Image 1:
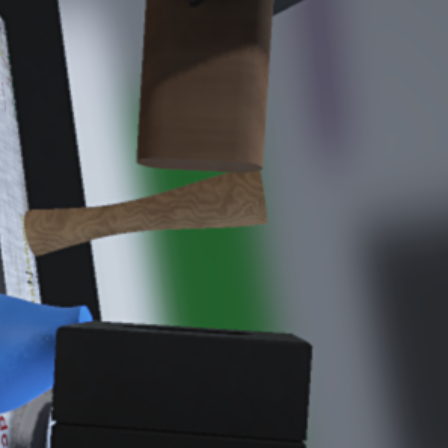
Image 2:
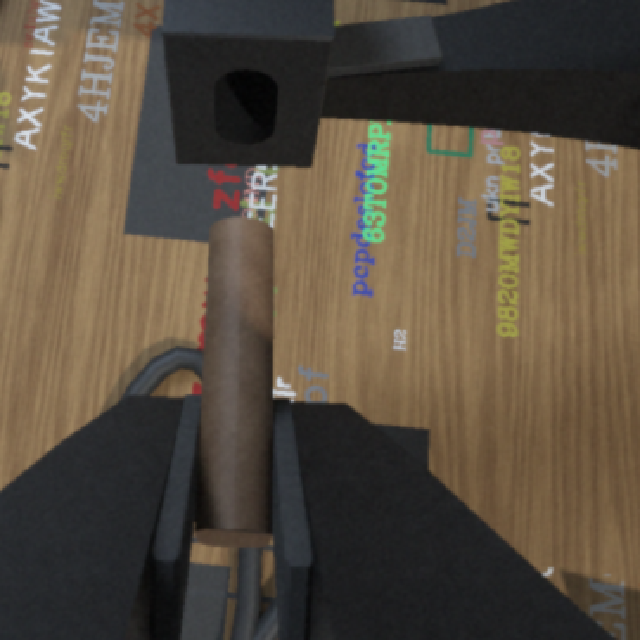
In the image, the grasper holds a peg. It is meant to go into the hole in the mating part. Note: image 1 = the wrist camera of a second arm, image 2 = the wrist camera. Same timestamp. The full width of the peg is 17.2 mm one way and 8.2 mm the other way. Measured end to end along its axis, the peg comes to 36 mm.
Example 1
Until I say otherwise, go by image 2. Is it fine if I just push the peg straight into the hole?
Yes. It's lined up and straight, so push it straight in.

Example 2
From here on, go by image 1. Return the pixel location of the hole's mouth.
(187, 330)

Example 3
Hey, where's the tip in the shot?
(199, 165)

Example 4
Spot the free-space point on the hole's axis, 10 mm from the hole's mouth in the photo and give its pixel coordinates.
(192, 256)

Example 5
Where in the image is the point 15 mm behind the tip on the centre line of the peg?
(205, 54)

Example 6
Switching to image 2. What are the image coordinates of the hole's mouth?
(245, 109)

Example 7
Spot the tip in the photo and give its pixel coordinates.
(241, 248)

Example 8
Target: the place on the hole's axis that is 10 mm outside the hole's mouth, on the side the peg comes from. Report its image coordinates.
(243, 168)

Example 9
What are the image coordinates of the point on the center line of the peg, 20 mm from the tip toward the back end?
(237, 397)

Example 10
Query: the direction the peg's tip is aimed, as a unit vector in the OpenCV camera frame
[0.03, -0.89, 0.45]

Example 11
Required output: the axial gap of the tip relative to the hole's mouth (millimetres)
22.5

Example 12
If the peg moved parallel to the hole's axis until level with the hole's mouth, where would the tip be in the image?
(245, 108)

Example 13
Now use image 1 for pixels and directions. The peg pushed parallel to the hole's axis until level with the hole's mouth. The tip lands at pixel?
(188, 330)
